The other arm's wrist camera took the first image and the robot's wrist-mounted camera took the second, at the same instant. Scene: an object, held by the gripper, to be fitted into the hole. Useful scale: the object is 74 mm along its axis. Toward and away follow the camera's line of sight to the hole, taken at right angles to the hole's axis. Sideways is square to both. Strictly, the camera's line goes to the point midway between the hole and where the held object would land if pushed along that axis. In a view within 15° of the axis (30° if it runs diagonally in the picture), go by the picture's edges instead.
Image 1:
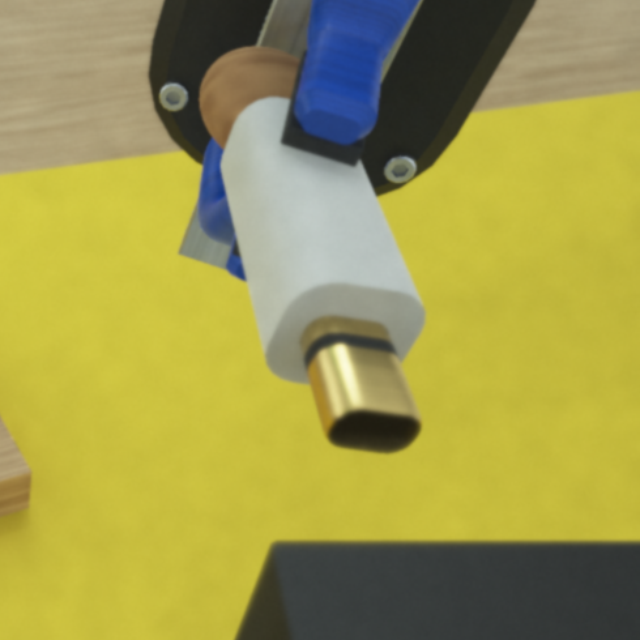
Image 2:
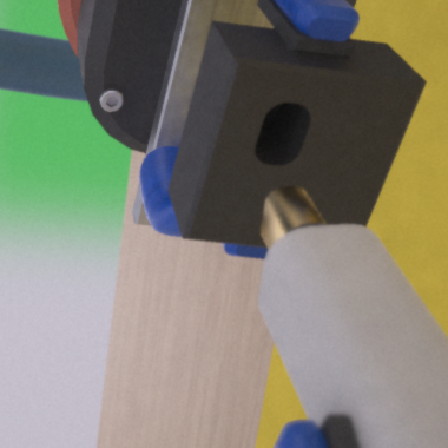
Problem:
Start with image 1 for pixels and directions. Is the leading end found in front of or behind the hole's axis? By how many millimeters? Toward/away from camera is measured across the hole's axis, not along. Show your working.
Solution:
Image 1: leading end at (373, 431), hole at (366, 601)
Image 2: leading end at (283, 213), hole at (282, 134)
Let g be the gap along the axis, d the offset away from image 1's camera, and s the offset to the right in image 1
s ≈ 4.8 mm
In image 1 it looks 15.1 mm out along the axis: 0.88 g - 0.47 d + 0.01 s = 15.1
In image 2 it looks 9.0 mm out along the axis: 0.52 g + 0.79 d + 0.32 s = 9.0
Solving: g = 16.4 mm, d = -1.3 mm
Answer: in front, 1.3 mm
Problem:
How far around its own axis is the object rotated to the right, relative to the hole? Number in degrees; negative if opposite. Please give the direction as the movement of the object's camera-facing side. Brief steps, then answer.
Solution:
Across its leading end, its midline runs from (330, 425) to (416, 437)
Matched to the hole, that would run from (328, 430) to (419, 432)
So it's rolled about 9° to the right
Answer: 9
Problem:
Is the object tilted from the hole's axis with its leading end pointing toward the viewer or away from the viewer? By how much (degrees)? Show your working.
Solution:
Leading end at (373, 431)
50 mm back along its center line: (283, 154)
If it were straight, that would be at (276, 135)
The difference has a component of 20.6 px away from the viewer
At about 6.4 px/mm, that's 20.6 / 6.4 = 3.2 mm
Its tail end leans asin(3.2 / 50) = 4° that way, so its leading end points toward the viewer
Answer: toward, 4°
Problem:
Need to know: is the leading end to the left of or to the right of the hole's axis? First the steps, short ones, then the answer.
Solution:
Leading end at (373, 431), hole at (366, 601)
Gap along the axis ≈ 16.3 mm
Pushed straight in, it lands at (423, 582)
Its miss has a component of 60.8 px to the right
Scale that way ≈ 12.61 px/mm
Offset = 60.8 / 12.61 = 4.8 mm
Answer: right
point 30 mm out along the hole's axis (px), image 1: (296, 353)
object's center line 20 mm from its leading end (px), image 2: (338, 313)
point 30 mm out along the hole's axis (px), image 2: (351, 251)
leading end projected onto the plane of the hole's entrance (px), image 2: (253, 155)
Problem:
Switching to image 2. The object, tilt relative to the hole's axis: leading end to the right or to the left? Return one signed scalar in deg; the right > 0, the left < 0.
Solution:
-1
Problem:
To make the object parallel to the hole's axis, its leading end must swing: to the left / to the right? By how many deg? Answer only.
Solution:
right, 1°
